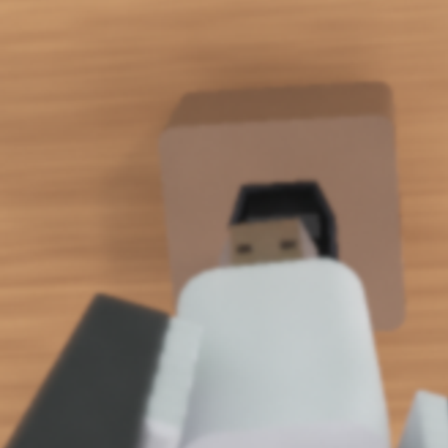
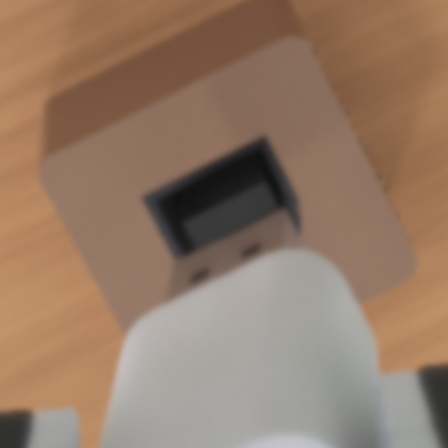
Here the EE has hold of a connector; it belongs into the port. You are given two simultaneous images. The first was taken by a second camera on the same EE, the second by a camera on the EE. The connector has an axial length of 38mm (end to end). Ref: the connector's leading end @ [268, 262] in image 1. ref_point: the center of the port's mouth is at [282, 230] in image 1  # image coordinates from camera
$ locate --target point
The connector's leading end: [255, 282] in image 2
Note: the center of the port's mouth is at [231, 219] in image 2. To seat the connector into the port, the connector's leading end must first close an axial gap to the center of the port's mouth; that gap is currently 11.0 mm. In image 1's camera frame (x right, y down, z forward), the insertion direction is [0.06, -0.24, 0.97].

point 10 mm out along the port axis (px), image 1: [275, 265]
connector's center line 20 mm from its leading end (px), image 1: [275, 368]
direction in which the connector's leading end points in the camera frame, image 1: [-0.03, -0.31, 0.95]
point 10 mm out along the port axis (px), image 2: [243, 271]
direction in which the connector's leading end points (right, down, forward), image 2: [-0.02, -0.17, 0.99]
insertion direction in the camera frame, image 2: [-0.13, -0.20, 0.97]
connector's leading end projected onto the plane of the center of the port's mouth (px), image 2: [241, 224]
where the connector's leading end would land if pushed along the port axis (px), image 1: [277, 223]
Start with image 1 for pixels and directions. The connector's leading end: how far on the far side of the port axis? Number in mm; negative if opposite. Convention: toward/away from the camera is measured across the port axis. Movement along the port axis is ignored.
-0.5
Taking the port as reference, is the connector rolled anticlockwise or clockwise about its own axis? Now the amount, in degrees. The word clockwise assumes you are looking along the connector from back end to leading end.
1° anticlockwise
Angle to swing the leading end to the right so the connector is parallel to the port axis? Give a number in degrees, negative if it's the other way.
6
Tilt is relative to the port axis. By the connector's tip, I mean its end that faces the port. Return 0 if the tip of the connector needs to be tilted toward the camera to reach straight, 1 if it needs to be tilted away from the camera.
1
